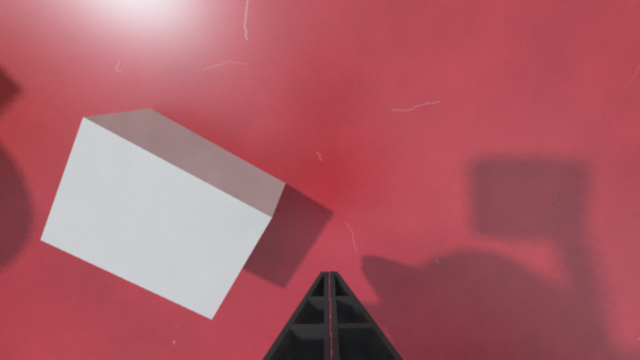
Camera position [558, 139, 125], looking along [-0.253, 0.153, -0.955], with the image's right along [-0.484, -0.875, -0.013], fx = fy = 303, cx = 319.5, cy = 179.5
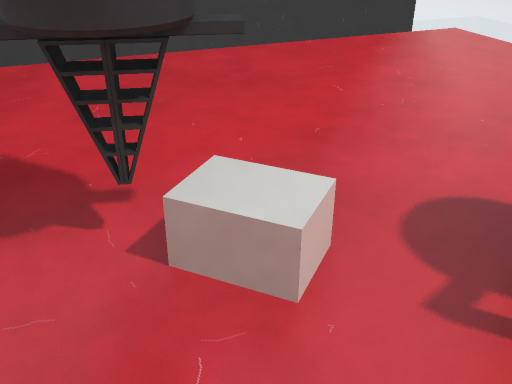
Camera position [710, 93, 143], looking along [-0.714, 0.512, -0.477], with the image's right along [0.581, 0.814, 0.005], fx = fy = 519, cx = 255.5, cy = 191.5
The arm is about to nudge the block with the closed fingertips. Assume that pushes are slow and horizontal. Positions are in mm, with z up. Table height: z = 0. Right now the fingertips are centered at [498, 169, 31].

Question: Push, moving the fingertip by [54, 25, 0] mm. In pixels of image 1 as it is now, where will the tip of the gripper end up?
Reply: [184, 189]

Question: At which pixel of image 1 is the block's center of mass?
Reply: [179, 207]

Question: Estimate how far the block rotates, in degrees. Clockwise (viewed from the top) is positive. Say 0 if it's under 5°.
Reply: -32

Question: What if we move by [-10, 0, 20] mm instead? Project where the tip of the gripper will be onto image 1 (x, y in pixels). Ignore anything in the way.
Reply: [345, 343]

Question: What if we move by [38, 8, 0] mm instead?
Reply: [256, 206]
